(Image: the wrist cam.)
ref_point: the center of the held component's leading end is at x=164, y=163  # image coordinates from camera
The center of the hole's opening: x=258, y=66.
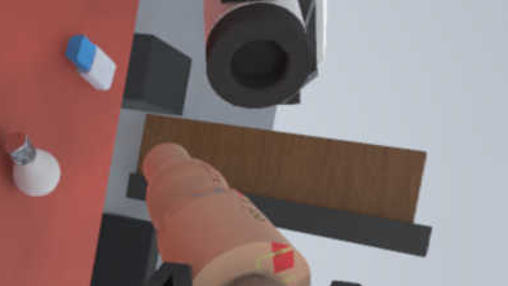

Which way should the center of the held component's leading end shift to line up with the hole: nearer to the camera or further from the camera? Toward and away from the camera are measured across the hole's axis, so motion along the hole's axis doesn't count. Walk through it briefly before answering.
Leading end at x=164, y=163, hole at x=258, y=66
Gap along the axis ≈ 10.7 mm
Pushed straight in, it lands at x=165, y=139
Its miss has a component of 66.6 px further from the camera
Scale that way ≈ 3.02 px/mm
Offset = 66.6 / 3.02 = 22.1 mm
Answer: Nearer
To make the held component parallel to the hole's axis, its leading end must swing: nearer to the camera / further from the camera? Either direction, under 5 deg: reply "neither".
Nearer
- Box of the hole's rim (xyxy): [229, 41, 287, 90]
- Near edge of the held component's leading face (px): x=162, y=143
